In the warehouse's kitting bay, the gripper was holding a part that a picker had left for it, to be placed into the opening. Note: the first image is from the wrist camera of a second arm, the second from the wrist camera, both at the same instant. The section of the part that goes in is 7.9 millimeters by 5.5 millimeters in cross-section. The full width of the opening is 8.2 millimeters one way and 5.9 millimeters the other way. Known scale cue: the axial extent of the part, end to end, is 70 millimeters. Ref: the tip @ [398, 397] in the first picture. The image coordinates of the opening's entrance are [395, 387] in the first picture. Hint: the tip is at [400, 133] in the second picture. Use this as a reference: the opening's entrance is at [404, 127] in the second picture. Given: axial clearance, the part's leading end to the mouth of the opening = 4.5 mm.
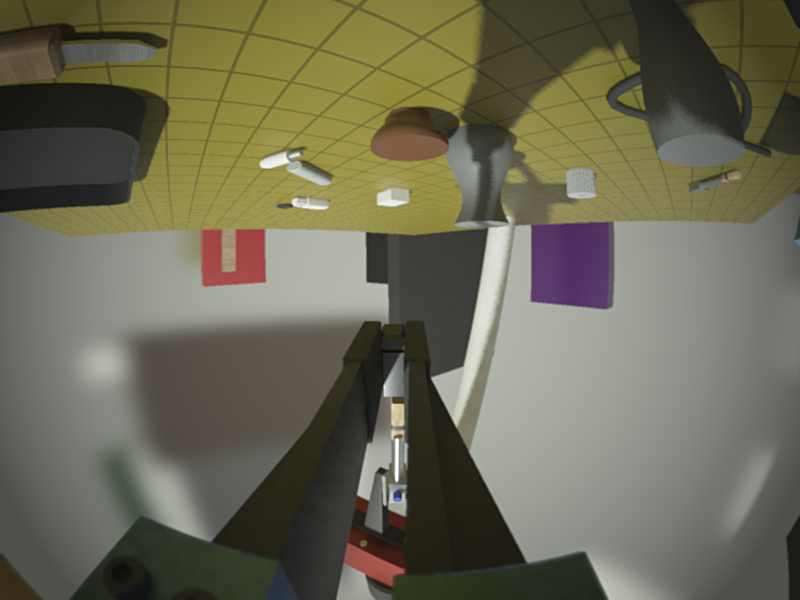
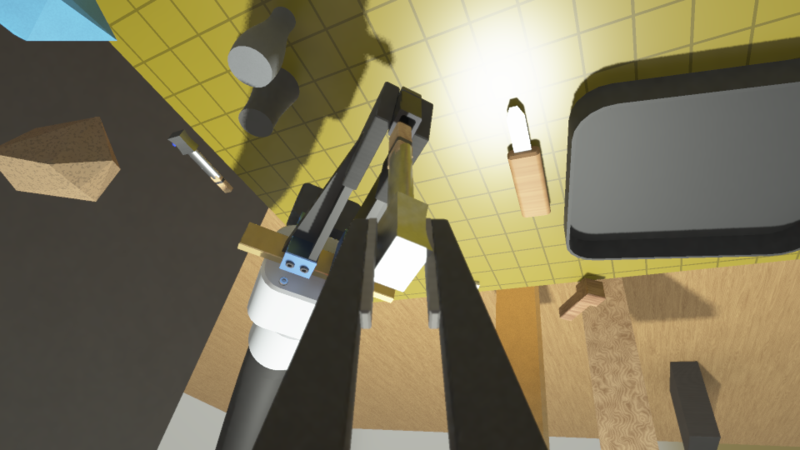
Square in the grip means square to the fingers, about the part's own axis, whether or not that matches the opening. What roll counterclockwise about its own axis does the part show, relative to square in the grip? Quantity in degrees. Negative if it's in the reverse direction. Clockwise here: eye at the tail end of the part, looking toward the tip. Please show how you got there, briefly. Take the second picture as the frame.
Across its tip, its midline runs from [393, 129] to [406, 136]
Square in the fingers, that would run from [392, 133] to [407, 133]
So it's rolled about 27° clockwise
Answer: -27
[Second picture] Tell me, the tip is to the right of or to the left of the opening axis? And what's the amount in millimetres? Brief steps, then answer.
Tip at [400, 133], opening at [404, 127]
Gap along the axis ≈ 4.5 mm
Pushed straight in, it lands at [400, 127]
Its miss has a component of 3.9 px left
Scale that way ≈ 2.75 px/mm
Offset = 3.9 / 2.75 = 1.4 mm
Answer: left, 1.4 mm
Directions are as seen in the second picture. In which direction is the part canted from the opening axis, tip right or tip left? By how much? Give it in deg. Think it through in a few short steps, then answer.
Tip at [400, 133]
50 mm back along its center line: [400, 214]
If it were straight, that would be at [392, 214]
The difference has a component of 7.3 px right
At about 3.85 px/mm, that's 7.3 / 3.85 = 1.9 mm
Its tail end leans asin(1.9 / 50) = 2° that way, so its tip points left
Answer: left, 2°
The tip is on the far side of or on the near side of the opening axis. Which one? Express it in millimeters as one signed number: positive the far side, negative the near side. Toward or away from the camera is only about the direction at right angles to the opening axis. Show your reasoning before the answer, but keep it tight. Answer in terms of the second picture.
The second picture: tip at [400, 133], opening at [404, 127]
The first picture: tip at [398, 397], opening at [395, 387]
Let g be the gap along the axis, d the offset away from the second picture's camera, and s the offset to the right in the second picture
s ≈ -1.4 mm
In the second picture it looks 2.2 mm out along the axis: 0.4 g + 0.92 d + 0.01 s = 2.2
In the first picture it looks 4.2 mm out along the axis: 0.79 g + 0.55 d - 0.26 s = 4.2
Solving: g = 4.6 mm, d = 0.4 mm
Answer: 0.4
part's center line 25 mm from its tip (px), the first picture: [398, 439]
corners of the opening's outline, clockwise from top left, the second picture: [402, 113], [416, 120], [406, 139], [392, 133]
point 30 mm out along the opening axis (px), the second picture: [401, 167]
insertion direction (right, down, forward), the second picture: [0.04, -0.60, 0.80]
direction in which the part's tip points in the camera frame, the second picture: [0.00, -0.60, 0.80]
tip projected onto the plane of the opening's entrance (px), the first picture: [398, 389]
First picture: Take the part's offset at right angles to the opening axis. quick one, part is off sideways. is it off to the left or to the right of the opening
to the right
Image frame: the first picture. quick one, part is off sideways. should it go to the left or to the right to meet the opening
to the left
